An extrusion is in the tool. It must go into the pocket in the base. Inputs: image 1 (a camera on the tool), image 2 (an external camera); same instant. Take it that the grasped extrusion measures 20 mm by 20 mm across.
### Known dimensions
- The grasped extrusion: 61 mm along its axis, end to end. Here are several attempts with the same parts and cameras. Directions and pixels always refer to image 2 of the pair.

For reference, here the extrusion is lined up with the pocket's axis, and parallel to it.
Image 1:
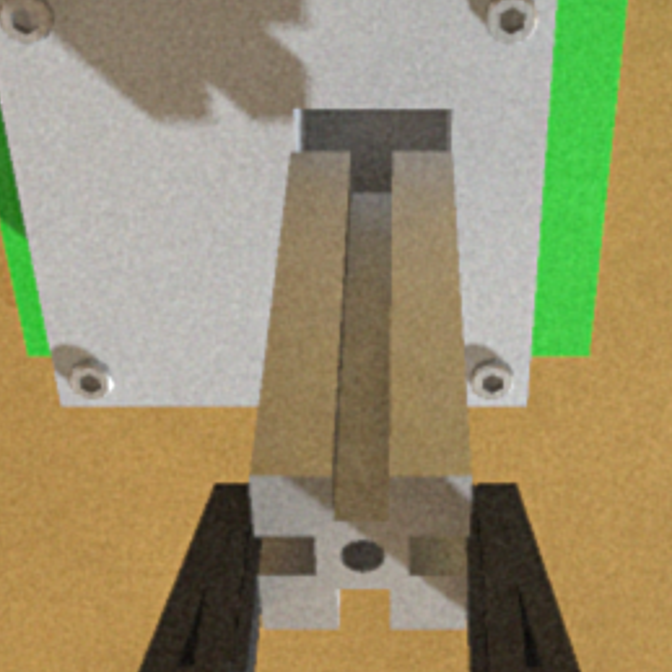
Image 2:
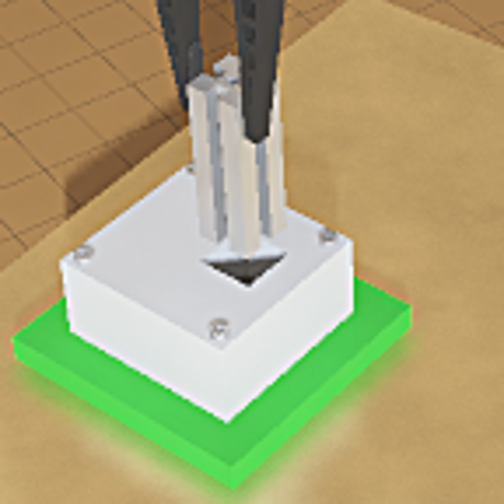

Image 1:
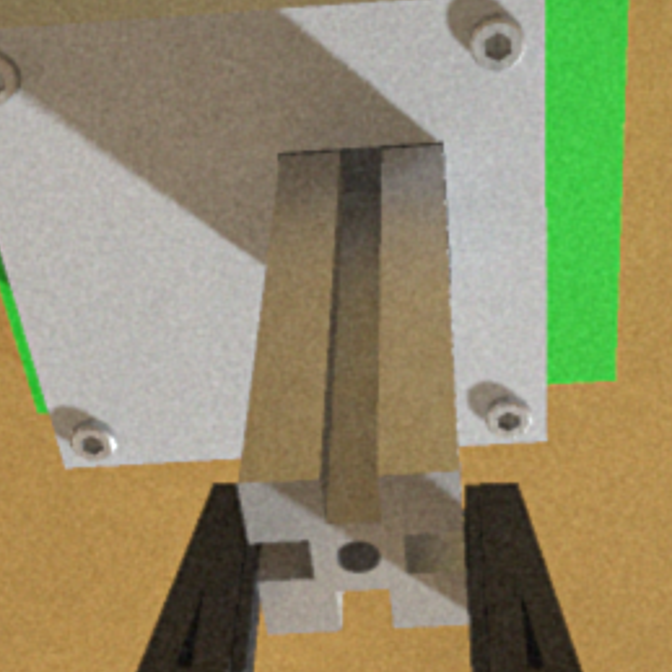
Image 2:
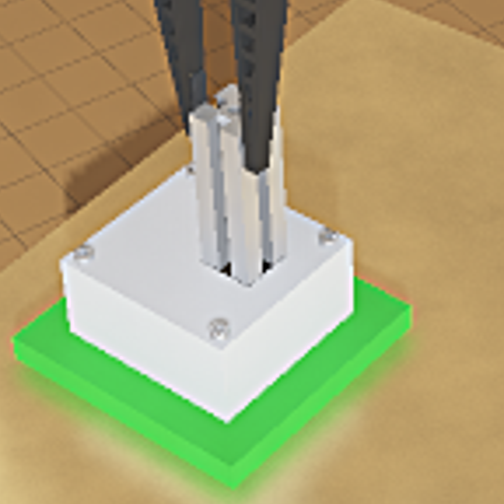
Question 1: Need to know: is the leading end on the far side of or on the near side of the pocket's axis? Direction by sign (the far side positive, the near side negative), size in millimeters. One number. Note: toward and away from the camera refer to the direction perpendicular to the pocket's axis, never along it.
-0.1
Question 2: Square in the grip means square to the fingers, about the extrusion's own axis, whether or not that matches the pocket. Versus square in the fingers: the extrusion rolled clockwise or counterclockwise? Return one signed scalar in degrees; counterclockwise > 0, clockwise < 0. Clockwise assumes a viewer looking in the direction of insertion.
4
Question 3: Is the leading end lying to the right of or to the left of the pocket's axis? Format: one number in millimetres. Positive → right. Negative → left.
0.1
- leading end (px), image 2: (245, 257)
